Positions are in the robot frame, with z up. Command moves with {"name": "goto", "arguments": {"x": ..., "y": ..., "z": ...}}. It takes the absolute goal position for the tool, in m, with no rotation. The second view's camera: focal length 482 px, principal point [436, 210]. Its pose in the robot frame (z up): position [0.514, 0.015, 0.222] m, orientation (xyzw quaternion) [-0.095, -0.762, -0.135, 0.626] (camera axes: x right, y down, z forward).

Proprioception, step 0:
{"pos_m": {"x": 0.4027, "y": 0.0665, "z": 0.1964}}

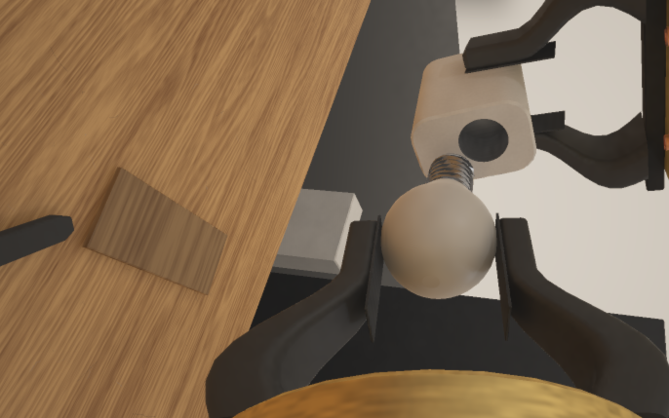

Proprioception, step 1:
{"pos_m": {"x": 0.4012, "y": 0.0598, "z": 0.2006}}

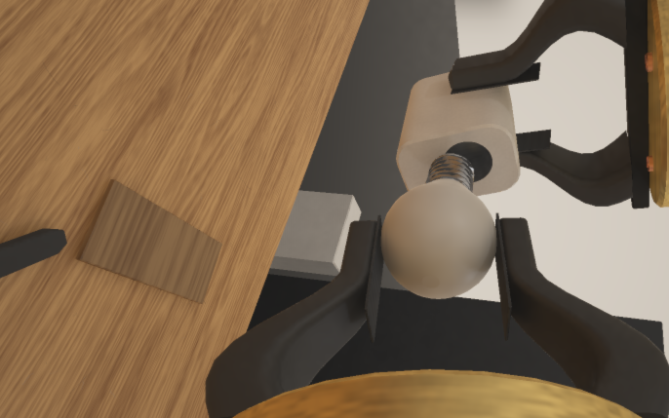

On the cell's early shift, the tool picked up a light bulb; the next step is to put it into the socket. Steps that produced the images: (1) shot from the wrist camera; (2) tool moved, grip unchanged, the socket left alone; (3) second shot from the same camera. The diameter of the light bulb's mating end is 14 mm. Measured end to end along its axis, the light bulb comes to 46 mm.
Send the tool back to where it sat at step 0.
{"name": "goto", "arguments": {"x": 0.4027, "y": 0.0665, "z": 0.1964}}
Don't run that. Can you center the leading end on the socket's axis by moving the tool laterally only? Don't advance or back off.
{"name": "goto", "arguments": {"x": 0.4010, "y": 0.0585, "z": 0.2053}}
